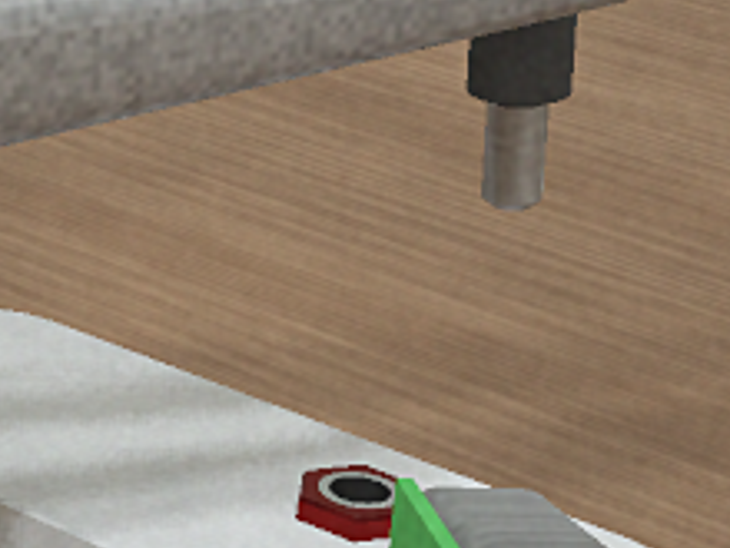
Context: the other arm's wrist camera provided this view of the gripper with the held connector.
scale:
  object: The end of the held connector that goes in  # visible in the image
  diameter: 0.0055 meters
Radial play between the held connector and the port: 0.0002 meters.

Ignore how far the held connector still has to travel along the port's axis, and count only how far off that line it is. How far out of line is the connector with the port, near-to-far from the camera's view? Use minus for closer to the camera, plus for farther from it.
+6 mm

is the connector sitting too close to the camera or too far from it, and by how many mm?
too far from the camera, 6 mm

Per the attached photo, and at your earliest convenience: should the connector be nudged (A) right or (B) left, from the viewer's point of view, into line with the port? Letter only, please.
B

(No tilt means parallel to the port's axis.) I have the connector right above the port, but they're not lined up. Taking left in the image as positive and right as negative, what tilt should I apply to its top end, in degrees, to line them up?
-4°

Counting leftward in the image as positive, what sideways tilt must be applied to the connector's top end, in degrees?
-4°
